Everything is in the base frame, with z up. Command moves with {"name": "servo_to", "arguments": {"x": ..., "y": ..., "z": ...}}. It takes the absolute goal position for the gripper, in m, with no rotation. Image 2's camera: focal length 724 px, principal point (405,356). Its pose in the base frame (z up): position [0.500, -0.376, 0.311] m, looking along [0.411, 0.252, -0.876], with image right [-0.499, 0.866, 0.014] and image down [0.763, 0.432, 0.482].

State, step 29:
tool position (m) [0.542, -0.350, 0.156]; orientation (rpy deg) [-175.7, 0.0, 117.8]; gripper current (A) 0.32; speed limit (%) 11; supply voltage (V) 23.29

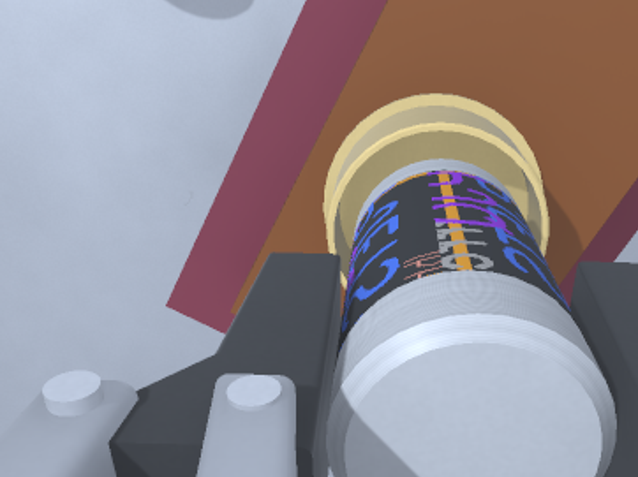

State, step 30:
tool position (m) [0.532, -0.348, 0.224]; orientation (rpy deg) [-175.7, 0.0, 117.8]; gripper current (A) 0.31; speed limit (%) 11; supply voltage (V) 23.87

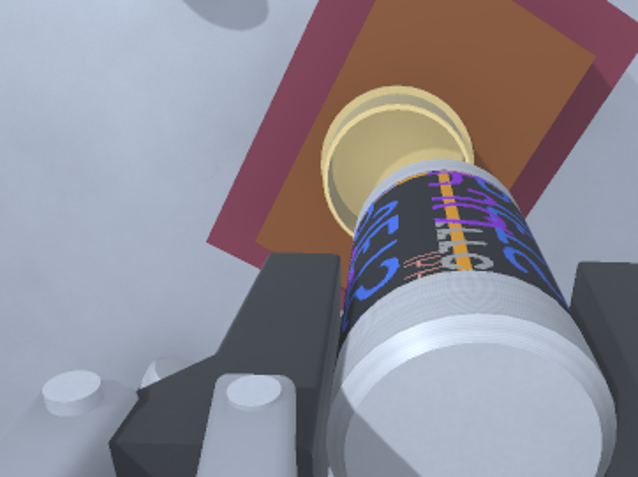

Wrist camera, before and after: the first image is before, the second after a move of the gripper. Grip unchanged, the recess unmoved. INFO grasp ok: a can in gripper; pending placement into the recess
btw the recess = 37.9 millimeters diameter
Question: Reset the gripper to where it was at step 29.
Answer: {"name": "servo_to", "arguments": {"x": 0.542, "y": -0.350, "z": 0.156}}
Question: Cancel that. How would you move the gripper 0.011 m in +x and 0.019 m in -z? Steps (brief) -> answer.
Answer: Now at [0.532, -0.348, 0.224]
Move by [0.011, 0.000, -0.019]
x: 0.532 + 0.011 = 0.543
y: -0.348 + 0.000 = -0.348
z: 0.224 - 0.019 = 0.205
Answer: {"name": "servo_to", "arguments": {"x": 0.543, "y": -0.348, "z": 0.205}}
